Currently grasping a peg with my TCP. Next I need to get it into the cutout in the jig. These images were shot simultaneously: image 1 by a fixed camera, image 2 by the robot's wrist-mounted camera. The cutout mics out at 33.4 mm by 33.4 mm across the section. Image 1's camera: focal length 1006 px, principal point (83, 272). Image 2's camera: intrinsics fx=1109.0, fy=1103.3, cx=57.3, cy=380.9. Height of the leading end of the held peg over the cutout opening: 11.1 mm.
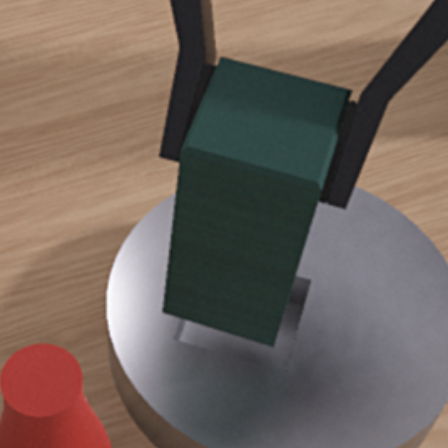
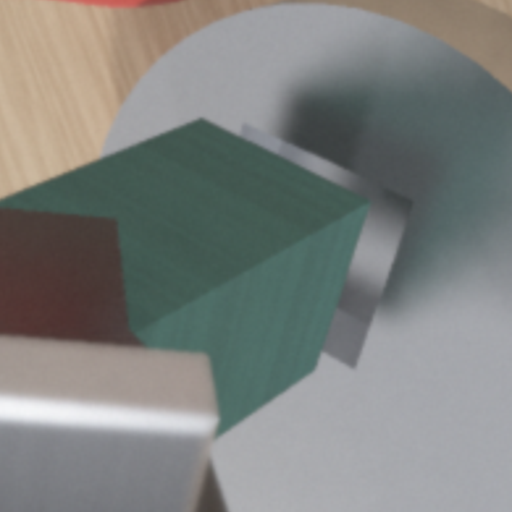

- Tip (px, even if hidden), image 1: (232, 286)
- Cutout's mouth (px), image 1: (243, 309)
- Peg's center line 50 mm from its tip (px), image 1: (256, 175)
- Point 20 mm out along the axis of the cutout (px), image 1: (251, 270)
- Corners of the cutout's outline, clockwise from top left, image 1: (204, 251), (311, 279), (286, 371), (173, 339)
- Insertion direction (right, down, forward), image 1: [0.03, 0.57, 0.82]
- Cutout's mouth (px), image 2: (299, 247)
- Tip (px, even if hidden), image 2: (263, 242)
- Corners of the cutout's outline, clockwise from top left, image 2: (242, 122), (413, 201), (355, 370), (205, 285)
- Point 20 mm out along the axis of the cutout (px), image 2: (230, 284)
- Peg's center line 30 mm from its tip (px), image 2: (145, 307)
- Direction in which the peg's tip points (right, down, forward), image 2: [0.69, -0.39, 0.60]
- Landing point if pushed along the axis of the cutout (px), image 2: (301, 223)
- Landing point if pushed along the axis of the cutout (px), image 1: (228, 307)

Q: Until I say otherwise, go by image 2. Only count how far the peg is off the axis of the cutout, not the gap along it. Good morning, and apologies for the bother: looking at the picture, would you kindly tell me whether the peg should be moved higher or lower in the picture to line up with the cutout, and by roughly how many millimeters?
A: Lower, by 3 mm

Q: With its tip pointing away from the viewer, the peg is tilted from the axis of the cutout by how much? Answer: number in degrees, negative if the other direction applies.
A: -1

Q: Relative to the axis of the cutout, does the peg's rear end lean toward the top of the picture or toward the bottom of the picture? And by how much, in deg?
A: Down, 1 degree

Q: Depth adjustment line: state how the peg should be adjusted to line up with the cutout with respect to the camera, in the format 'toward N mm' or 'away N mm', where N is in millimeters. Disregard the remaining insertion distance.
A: away 3 mm

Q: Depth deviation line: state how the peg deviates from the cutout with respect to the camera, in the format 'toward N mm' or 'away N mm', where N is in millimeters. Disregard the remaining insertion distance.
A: toward 3 mm

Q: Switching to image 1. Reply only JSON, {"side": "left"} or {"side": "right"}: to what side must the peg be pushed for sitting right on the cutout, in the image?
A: {"side": "right"}

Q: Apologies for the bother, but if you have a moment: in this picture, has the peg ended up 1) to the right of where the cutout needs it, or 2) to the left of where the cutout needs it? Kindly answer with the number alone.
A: 2
